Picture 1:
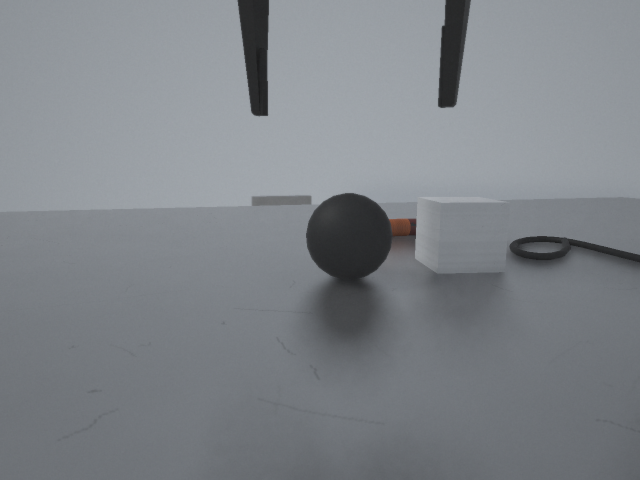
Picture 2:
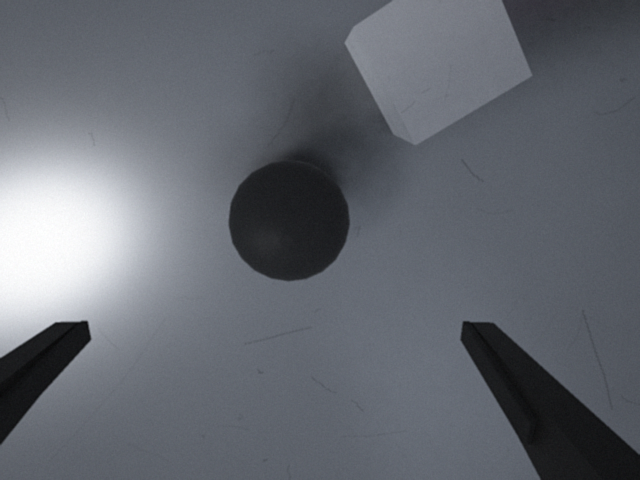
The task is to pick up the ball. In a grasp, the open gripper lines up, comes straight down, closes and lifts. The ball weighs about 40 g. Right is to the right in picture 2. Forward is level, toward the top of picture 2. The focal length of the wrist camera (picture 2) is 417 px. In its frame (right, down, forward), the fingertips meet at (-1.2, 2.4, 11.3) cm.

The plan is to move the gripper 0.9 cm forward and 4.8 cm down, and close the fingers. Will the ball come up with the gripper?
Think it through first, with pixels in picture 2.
Open fingertips: (151, 240) and (419, 241)
Their height above the table: 4.6 cm
Way in: clear.
The fingers overlap it by 0.4 cm from their tips.
They meet a corner or a slope.
That's too steep for friction to hold.
Answer: No.
